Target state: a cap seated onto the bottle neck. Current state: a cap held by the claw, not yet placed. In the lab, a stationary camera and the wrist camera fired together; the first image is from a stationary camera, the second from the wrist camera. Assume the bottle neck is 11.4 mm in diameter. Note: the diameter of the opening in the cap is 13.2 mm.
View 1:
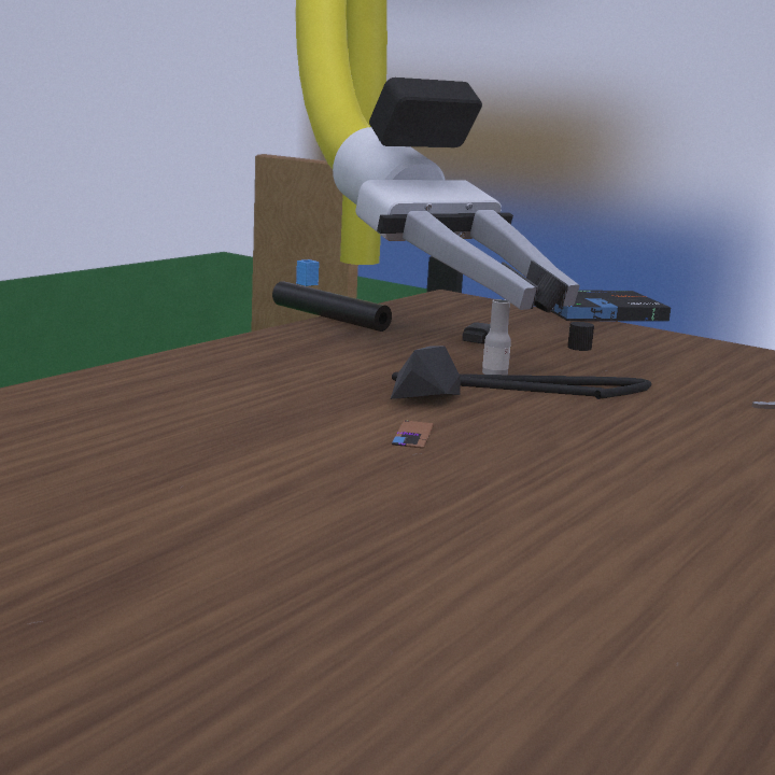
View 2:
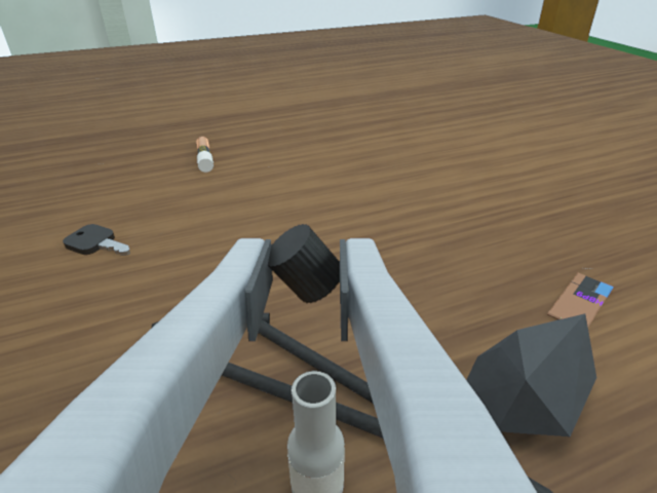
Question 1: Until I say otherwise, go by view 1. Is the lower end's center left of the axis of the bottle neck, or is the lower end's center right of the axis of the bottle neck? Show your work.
Lower end at (538, 304), bottle neck at (501, 301)
Gap along the axis ≈ 5.1 mm
Pushed straight on, it lands at (537, 313)
Its miss has a component of 36.9 px right
Scale that way ≈ 1.62 px/mm
Offset = 36.9 / 1.62 = 22.8 mm
Answer: right
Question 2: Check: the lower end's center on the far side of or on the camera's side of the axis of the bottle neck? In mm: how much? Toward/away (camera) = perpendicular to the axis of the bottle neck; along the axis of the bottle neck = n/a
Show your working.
View 1: lower end at (538, 304), bottle neck at (501, 301)
View 2: lower end at (321, 281), bottle neck at (313, 388)
Let g be the gap along the axis, d the offset away from view 1's camera, and s the offset to the right in view 1
s ≈ 22.8 mm
In view 1 it looks -0.6 mm out along the axis: 0.98 g + 0.19 d = -0.6
In view 2 it looks 3.9 mm across the axis (right is positive): -0.69 d - 0.72 s = 3.9
Solving: g = 5.1 mm, d = -29.4 mm
Answer: 29.4 mm to the camera's side
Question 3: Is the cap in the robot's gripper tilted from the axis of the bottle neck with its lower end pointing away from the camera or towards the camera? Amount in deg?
24 degrees towards
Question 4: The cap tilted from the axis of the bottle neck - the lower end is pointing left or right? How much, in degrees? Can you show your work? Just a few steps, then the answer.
Lower end at (538, 304)
10 mm back along its center line: (546, 291)
If it were straight, that would be at (539, 288)
The difference has a component of 7.4 px right
At about 1.67 px/mm, that's 7.4 / 1.67 = 4.4 mm
Its tail end leans asin(4.4 / 10) = 26° that way, so its lower end points left
Answer: 26 degrees left
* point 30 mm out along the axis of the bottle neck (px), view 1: (505, 254)
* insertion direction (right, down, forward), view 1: [-0.06, 0.96, 0.28]
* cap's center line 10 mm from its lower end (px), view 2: (302, 261)
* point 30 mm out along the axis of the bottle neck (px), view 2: (310, 302)
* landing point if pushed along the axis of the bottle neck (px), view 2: (321, 293)
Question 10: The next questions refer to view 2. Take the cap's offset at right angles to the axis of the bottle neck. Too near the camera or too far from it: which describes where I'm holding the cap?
Too far from it.
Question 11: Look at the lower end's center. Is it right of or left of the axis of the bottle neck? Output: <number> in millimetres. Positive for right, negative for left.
3.1
